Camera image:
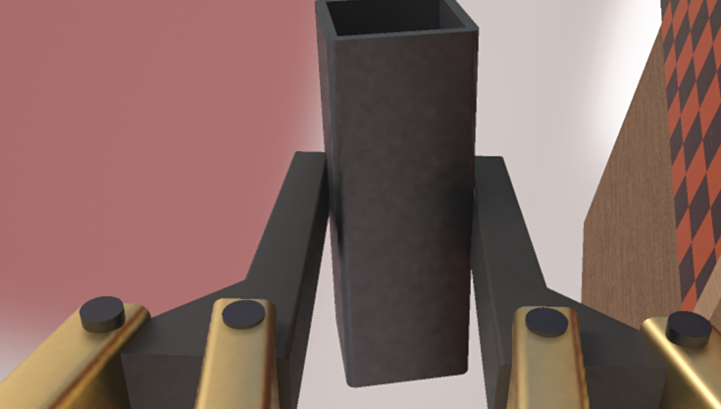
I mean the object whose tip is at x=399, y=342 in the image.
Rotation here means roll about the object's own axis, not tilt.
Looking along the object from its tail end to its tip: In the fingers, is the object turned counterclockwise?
yes
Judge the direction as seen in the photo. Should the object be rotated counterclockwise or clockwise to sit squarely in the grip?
clockwise
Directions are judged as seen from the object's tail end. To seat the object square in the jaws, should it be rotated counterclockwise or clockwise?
clockwise
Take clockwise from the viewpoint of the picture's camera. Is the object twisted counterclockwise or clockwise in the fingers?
counterclockwise
